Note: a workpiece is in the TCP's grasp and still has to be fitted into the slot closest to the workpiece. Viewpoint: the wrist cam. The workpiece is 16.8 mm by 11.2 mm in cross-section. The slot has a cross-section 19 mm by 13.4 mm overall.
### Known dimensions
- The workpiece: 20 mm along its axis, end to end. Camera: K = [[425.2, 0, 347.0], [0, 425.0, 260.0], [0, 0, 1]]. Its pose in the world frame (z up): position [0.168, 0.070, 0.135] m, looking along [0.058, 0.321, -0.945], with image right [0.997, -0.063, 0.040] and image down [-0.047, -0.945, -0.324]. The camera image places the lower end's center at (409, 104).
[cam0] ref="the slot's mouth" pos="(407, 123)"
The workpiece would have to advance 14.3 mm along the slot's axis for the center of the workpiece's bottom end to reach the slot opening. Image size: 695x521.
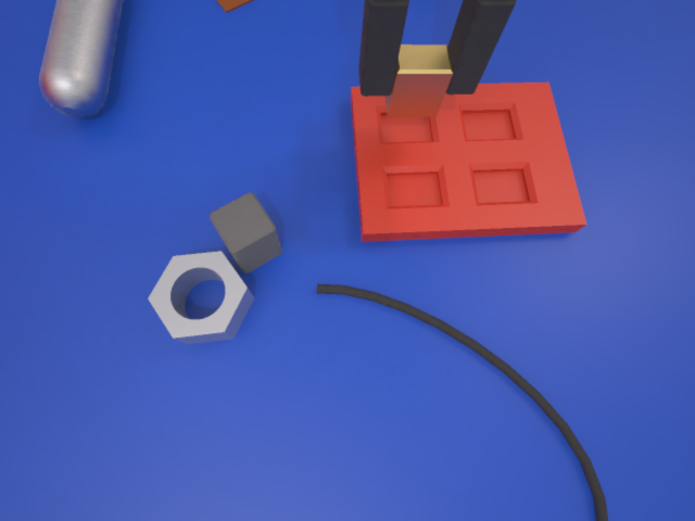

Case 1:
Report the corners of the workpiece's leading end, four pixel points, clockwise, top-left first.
(386, 93), (429, 93), (433, 116), (389, 116)
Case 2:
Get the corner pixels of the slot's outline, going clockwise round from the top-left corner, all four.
(380, 109), (429, 108), (434, 138), (383, 139)
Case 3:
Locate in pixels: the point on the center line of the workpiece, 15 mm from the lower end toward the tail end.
(419, 70)
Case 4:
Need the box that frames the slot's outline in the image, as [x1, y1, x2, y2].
[380, 108, 434, 139]
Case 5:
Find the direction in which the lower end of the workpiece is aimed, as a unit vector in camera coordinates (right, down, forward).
[-0.06, 0.36, 0.93]
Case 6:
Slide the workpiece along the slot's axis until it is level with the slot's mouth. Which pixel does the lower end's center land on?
(402, 130)
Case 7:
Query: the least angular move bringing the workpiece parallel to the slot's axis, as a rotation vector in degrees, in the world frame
[2, -2, 0]
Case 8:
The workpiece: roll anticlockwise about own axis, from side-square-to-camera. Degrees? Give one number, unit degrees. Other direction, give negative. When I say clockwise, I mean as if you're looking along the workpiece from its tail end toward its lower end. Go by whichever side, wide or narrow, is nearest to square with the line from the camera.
19
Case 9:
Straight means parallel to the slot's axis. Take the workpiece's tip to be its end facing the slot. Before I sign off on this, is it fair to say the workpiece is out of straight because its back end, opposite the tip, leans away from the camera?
Yes
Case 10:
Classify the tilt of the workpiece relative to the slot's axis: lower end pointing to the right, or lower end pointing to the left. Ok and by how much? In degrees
1 degree left
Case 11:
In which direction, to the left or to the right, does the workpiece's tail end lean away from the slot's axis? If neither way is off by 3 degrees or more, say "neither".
neither
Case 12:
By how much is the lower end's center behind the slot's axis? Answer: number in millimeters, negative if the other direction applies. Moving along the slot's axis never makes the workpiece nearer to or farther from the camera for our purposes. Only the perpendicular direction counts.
-3
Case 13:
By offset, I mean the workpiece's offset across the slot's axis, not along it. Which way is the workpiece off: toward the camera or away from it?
Toward the camera, 3 mm.
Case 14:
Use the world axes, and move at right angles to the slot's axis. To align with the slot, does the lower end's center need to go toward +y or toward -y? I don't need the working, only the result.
+y
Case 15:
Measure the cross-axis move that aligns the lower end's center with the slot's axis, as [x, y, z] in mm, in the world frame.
[2.0, 3.0, 0.0]
